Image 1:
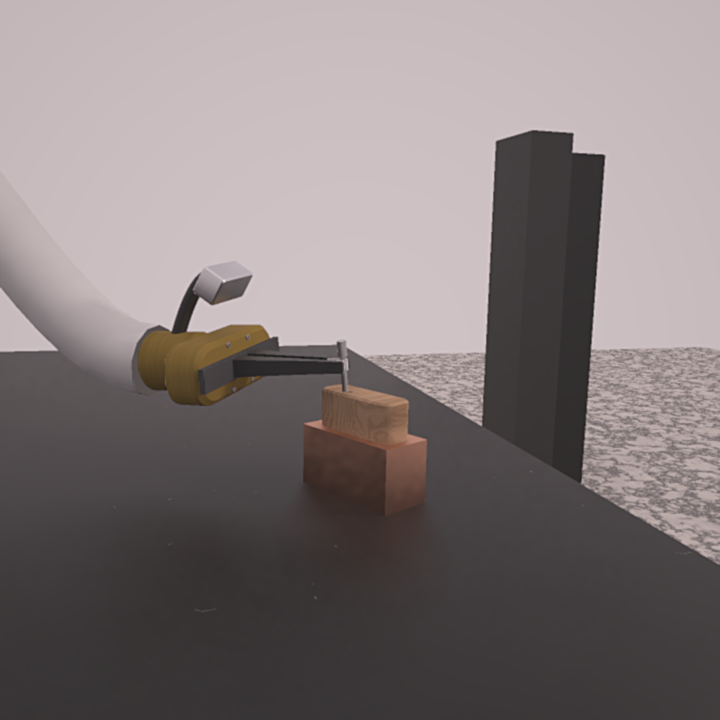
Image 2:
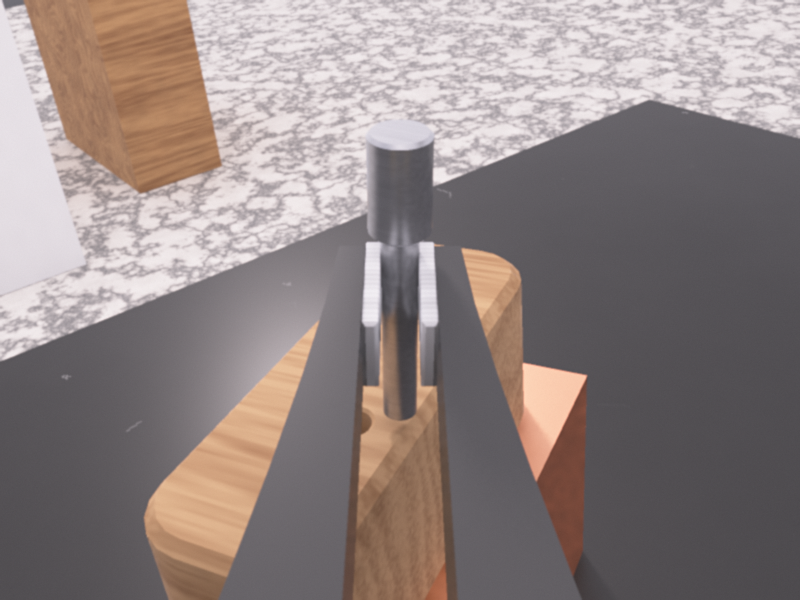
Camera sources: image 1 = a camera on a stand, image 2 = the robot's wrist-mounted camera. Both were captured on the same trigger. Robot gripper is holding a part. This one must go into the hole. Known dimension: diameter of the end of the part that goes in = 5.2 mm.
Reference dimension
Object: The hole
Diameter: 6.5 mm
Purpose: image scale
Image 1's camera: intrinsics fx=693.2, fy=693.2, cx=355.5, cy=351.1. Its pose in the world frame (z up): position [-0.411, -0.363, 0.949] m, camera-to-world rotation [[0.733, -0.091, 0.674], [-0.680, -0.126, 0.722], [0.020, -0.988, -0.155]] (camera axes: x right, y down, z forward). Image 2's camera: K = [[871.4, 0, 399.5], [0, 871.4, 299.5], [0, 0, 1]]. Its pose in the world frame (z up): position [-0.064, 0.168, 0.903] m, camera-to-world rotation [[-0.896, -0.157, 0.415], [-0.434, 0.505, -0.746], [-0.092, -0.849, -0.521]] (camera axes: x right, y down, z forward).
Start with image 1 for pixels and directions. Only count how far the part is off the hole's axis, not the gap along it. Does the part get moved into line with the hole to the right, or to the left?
right
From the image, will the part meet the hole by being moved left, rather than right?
No
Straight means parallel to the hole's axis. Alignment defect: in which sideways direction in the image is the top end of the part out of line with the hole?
Left
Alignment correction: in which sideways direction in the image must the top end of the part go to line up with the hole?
Right
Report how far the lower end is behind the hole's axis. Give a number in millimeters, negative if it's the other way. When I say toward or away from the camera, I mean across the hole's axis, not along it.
-7
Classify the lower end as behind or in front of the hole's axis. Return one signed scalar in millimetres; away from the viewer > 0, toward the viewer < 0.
-7
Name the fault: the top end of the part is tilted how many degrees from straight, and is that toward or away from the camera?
4 degrees toward the camera
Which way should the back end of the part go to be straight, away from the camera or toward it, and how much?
Away from the camera, 4 degrees.
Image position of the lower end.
(345, 391)
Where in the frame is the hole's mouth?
(348, 391)
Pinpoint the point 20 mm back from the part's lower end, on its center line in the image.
(343, 369)
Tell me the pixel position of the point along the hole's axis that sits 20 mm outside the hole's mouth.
(349, 369)
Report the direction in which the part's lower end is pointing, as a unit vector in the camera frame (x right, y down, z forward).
[0.07, 0.97, 0.22]
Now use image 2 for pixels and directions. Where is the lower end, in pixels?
(399, 409)
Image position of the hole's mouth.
(350, 421)
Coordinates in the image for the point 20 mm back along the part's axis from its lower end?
(399, 301)
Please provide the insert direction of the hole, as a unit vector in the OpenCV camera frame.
[0.09, 0.85, 0.52]
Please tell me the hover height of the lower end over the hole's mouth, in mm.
2
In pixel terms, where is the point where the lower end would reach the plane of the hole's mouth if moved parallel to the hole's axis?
(401, 419)
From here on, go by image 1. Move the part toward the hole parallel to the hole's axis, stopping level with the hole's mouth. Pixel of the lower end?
(345, 393)
